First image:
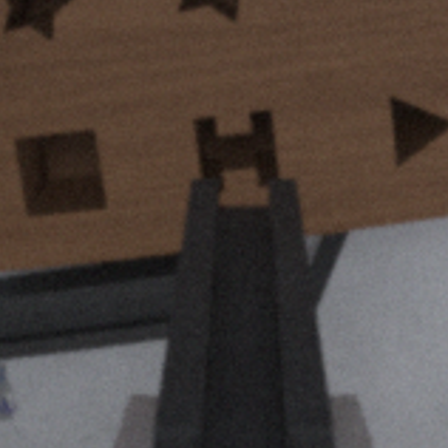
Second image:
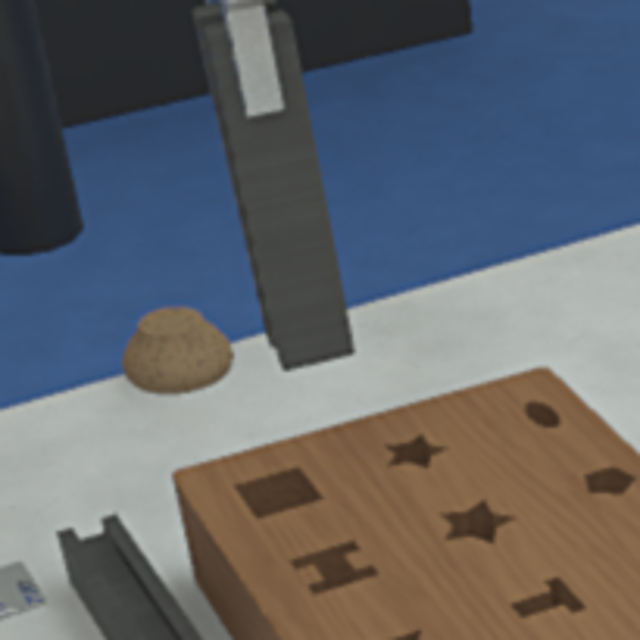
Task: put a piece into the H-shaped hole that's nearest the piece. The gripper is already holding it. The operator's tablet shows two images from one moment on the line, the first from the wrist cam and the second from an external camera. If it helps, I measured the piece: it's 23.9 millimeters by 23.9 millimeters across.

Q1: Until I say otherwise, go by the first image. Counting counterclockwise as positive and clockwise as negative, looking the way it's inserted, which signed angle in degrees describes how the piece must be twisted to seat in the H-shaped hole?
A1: 7°
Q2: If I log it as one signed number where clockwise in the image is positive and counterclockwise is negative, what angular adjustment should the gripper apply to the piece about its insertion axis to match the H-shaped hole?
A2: -7°
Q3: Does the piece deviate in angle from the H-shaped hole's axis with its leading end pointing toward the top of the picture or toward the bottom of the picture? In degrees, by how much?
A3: up, 3 deg
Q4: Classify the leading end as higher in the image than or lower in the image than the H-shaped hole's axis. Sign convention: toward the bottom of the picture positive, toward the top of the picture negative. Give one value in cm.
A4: -0.4
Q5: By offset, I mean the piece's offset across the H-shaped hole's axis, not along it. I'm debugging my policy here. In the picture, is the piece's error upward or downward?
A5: Upward
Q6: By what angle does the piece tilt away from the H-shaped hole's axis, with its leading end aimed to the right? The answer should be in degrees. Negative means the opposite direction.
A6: +1
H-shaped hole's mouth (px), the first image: [237, 152]
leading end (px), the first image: [243, 225]
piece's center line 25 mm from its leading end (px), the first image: [243, 268]
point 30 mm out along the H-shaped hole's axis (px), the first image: [238, 177]
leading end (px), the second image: [311, 349]
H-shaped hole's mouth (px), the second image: [334, 567]
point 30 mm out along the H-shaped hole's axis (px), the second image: [322, 495]
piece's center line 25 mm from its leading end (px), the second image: [296, 278]
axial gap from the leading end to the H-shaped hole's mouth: 8.5 cm
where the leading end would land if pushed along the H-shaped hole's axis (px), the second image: [344, 565]
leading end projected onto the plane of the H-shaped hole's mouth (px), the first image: [238, 140]
